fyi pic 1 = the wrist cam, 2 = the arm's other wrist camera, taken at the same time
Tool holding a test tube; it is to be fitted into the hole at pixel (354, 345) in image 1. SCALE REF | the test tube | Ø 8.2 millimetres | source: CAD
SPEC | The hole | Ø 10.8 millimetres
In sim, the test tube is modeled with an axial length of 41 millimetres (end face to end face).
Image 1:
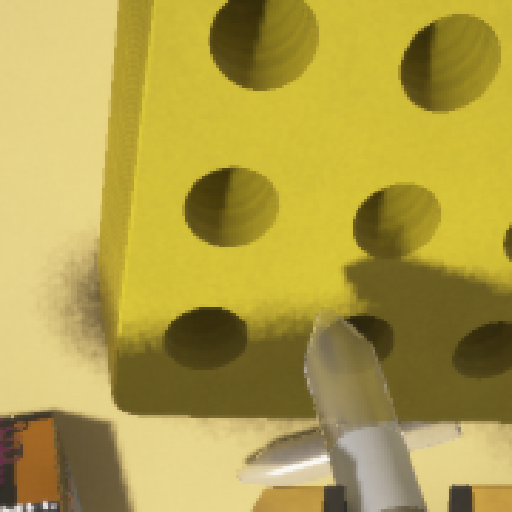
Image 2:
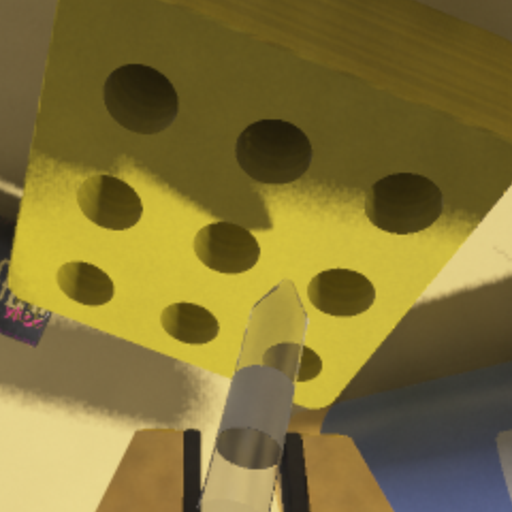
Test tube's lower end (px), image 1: [325, 314]
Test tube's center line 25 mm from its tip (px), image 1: [377, 486]
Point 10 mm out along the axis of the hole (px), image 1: [371, 400]
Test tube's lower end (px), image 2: [286, 284]
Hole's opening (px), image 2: [273, 153]
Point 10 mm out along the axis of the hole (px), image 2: [261, 197]
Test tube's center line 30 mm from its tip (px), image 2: [249, 445]
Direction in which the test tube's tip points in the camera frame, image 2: [0.26, -0.72, 0.64]
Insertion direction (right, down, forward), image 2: [0.24, -0.75, 0.62]
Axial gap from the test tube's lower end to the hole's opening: 0.94 cm
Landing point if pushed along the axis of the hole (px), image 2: [295, 242]
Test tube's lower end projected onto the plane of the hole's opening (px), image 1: [310, 260]
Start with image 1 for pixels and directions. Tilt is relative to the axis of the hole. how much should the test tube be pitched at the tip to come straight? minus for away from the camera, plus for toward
-2°
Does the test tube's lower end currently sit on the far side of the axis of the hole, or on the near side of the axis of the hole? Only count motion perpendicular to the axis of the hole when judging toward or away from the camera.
Near side
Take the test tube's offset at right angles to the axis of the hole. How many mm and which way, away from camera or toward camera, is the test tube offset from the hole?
16.1 mm toward the camera.
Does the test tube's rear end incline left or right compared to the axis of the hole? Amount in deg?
Right, 1 degree
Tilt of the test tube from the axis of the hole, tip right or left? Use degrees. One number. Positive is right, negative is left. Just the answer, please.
-1
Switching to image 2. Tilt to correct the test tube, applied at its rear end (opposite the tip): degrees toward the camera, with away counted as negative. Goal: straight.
-2°
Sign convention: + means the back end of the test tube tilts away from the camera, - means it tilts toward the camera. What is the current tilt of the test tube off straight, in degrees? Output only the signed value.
-2
